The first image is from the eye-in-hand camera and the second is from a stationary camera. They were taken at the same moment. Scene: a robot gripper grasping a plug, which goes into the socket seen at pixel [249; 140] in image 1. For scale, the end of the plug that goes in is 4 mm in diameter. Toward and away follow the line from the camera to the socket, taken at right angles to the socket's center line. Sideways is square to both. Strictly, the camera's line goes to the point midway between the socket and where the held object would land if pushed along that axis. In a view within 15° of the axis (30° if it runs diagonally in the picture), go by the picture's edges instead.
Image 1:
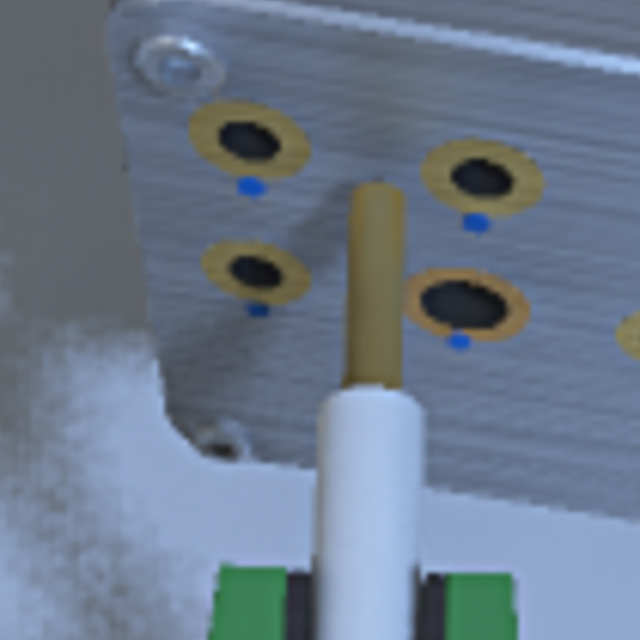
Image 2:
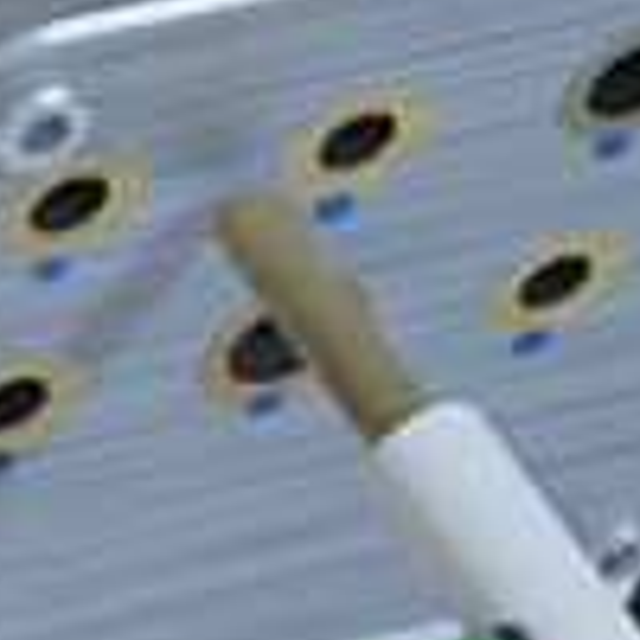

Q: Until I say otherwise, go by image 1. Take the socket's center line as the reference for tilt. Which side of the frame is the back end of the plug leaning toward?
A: Right
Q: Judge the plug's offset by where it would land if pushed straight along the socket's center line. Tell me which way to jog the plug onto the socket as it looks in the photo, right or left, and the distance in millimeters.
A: Left, 10 millimeters
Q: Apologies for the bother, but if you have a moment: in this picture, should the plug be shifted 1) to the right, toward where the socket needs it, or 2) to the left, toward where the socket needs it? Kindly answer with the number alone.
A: 2
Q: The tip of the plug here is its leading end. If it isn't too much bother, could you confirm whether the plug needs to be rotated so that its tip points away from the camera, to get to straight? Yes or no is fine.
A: No
